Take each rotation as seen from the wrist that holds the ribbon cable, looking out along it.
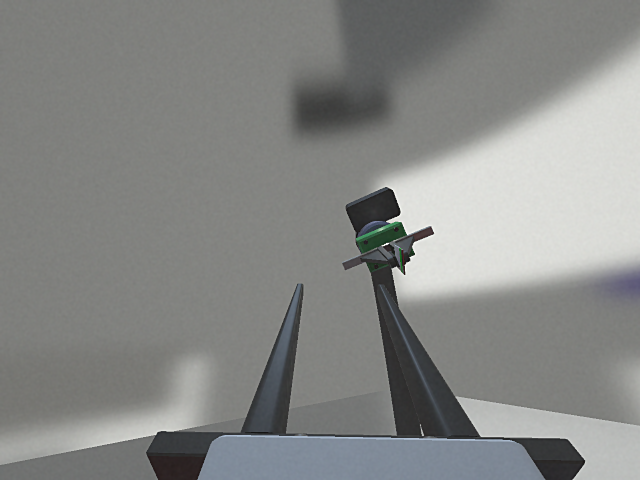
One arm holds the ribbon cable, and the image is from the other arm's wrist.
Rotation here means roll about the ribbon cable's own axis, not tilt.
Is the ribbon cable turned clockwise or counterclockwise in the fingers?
Counterclockwise
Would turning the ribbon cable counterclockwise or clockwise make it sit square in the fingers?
Clockwise
